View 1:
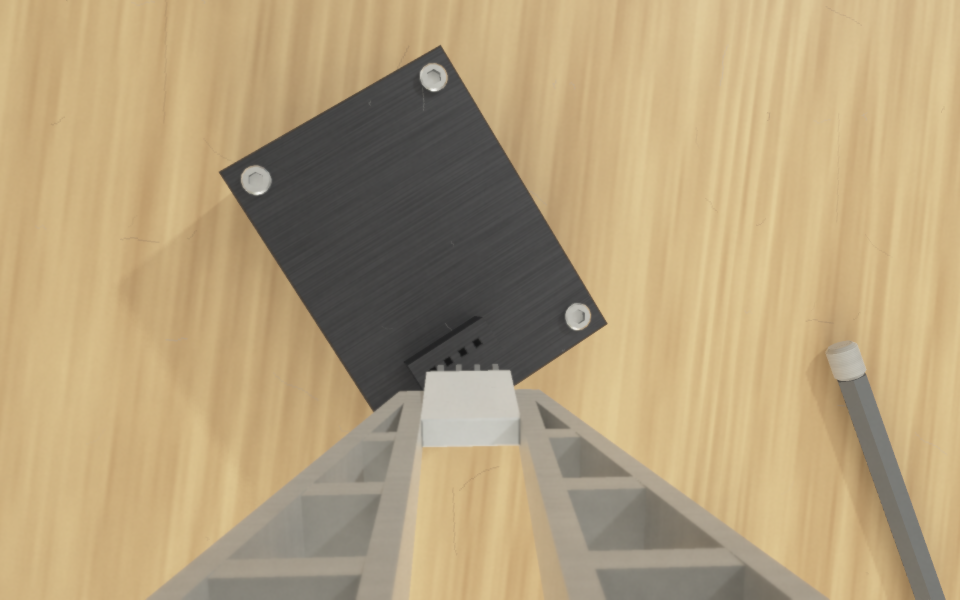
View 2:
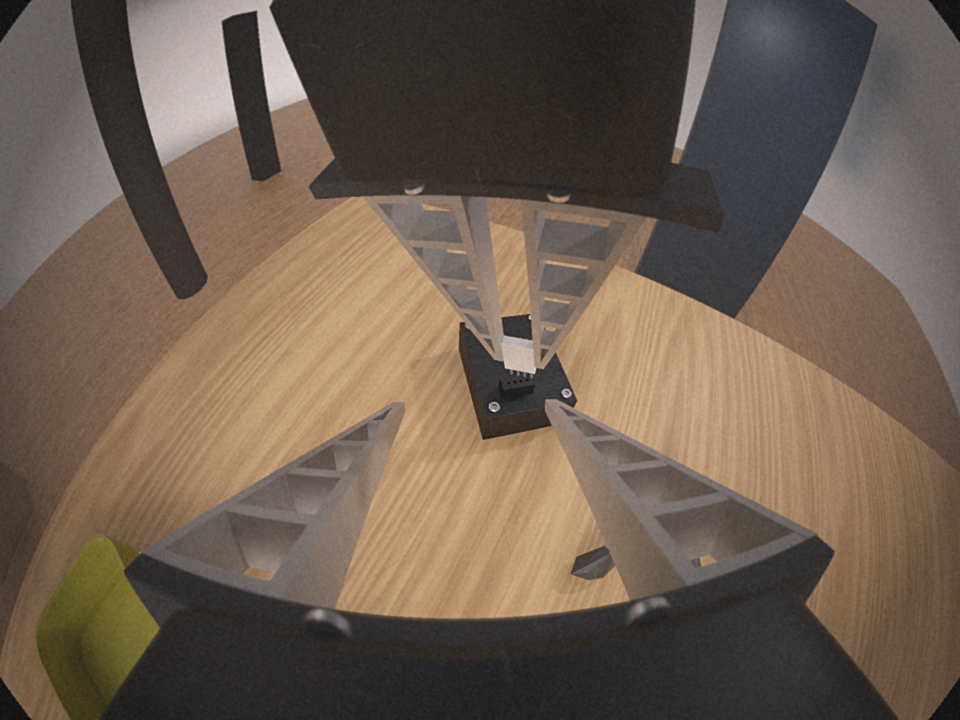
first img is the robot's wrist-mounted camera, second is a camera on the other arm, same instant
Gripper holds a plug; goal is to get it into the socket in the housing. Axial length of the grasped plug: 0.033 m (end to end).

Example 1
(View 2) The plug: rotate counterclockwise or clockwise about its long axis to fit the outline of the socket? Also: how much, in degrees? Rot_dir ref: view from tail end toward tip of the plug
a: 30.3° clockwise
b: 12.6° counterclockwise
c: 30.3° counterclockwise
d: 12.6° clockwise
c

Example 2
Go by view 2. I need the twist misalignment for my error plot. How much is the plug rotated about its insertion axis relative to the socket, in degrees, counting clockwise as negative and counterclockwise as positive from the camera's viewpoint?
-30.3°

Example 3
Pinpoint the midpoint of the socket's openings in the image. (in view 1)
[455, 356]

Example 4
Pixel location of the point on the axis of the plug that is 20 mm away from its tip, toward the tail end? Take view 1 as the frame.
[469, 403]

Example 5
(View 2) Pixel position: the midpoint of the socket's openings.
[517, 381]

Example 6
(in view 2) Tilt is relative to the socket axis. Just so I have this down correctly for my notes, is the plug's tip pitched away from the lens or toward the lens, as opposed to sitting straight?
Away

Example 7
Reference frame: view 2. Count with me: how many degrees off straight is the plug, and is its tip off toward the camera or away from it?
12.2 degrees, away from the camera.

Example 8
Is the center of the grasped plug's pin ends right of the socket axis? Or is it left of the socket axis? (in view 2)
right

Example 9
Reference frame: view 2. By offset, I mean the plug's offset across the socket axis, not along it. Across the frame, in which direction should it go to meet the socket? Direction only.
left

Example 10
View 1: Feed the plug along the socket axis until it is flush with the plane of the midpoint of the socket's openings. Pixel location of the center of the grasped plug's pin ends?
[461, 363]

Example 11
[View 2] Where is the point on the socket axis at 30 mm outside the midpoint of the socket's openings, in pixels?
[527, 345]

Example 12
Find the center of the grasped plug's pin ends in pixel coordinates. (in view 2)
[521, 375]

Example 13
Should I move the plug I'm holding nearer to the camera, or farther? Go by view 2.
I should move it farther.

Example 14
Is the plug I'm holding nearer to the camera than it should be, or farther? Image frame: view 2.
It's nearer than it should be.

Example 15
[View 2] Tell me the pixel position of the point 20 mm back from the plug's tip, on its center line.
[519, 356]

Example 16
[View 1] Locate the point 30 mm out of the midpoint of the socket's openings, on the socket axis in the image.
[484, 370]

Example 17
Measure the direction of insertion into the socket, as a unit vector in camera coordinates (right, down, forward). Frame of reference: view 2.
[-0.07, 0.61, 0.79]

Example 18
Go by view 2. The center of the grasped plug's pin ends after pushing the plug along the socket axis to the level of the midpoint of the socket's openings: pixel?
[519, 383]

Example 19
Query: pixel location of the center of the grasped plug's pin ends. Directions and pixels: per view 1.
[467, 367]

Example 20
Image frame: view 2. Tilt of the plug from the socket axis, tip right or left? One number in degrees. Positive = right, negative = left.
+9.3

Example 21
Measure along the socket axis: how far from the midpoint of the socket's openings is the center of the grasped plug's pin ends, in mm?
8.0 mm
